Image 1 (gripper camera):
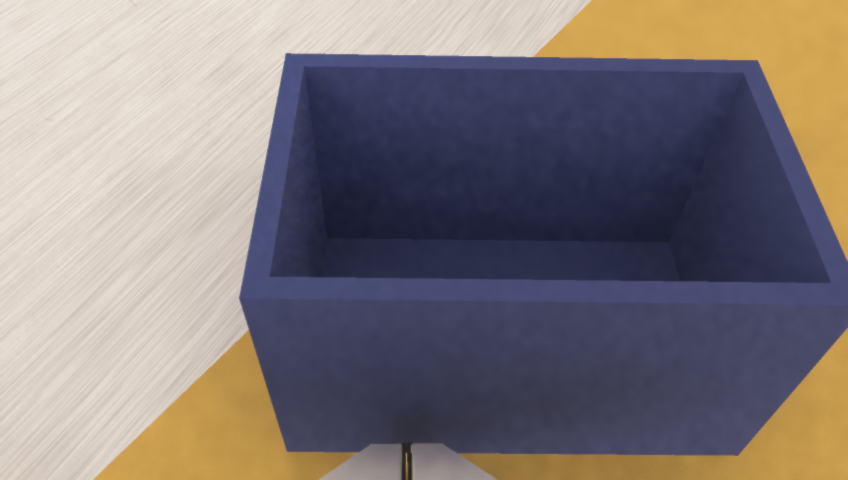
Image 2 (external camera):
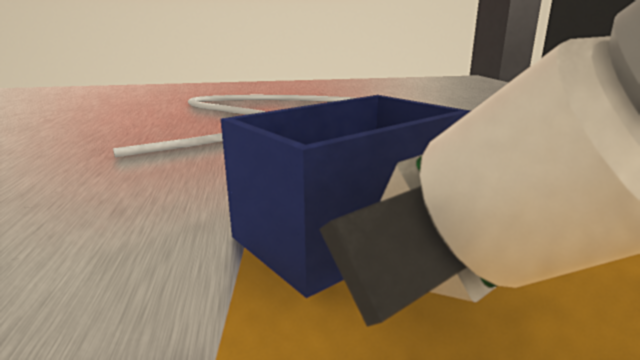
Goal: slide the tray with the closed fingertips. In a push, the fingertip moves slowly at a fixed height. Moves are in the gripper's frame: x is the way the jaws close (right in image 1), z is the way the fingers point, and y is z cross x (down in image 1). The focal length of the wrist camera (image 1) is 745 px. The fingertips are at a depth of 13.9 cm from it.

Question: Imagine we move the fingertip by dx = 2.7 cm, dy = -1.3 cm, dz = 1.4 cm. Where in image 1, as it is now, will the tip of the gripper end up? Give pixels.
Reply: (541, 388)

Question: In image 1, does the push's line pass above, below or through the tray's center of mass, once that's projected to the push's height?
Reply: Below it

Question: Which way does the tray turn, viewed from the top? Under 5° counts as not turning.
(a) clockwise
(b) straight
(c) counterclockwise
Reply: c
